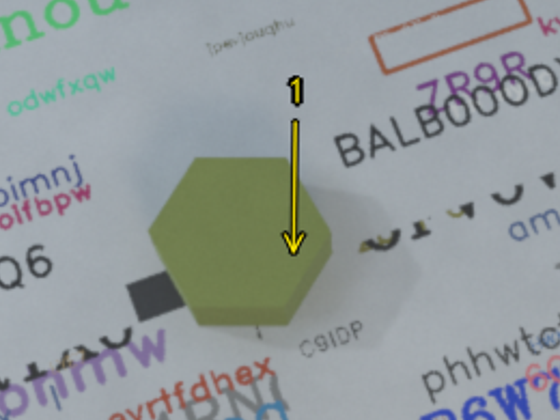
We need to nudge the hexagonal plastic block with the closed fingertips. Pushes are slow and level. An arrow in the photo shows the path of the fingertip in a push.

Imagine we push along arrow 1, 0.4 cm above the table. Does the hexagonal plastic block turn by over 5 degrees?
Yes.
